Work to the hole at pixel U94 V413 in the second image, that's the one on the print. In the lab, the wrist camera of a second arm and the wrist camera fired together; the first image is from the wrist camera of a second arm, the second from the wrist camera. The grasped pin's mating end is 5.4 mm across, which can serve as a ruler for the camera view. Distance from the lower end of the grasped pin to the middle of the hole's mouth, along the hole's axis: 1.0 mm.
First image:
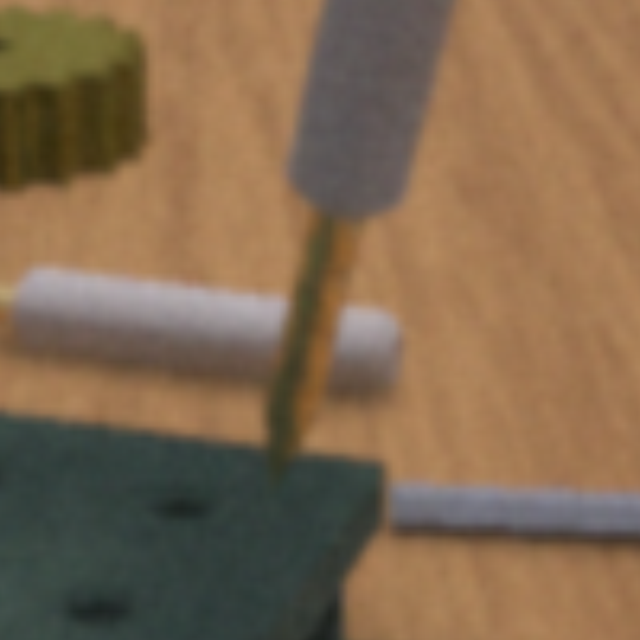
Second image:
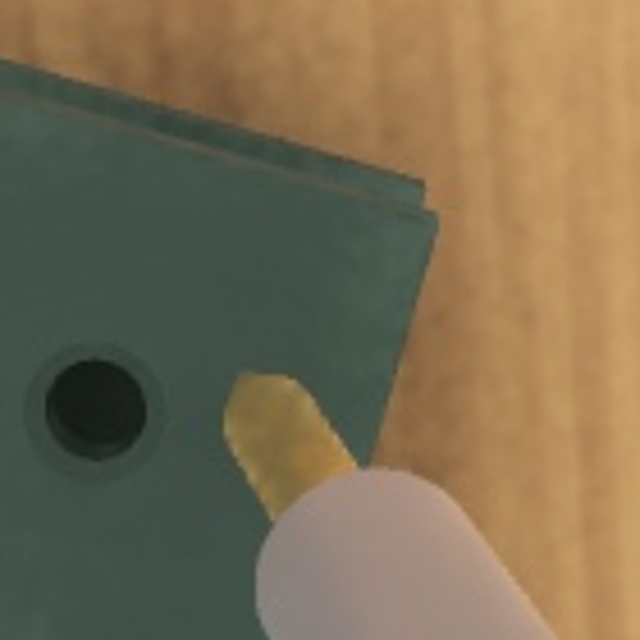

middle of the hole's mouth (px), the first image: (184, 501)
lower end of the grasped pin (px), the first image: (272, 484)
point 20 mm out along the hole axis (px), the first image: (181, 310)
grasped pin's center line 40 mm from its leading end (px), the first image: (360, 119)
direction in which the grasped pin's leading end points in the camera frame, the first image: [-0.19, 0.73, 0.65]
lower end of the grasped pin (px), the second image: (243, 379)
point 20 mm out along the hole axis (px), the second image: (71, 471)
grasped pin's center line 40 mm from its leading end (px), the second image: (397, 625)
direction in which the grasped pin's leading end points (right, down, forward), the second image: [-0.20, -0.42, 0.88]
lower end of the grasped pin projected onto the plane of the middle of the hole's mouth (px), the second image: (243, 376)
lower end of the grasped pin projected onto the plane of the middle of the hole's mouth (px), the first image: (272, 493)

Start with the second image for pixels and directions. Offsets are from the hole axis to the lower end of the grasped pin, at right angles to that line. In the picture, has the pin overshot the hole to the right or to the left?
It has overshot to the right.

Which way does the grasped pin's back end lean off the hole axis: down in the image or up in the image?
down

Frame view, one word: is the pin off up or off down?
up
